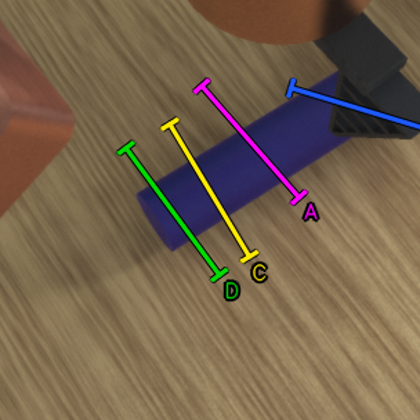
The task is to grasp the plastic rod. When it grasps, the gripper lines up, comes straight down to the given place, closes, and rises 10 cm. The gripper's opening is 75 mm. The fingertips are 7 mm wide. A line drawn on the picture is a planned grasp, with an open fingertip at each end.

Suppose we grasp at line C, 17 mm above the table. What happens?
It's held firmly, and lifts cleanly.
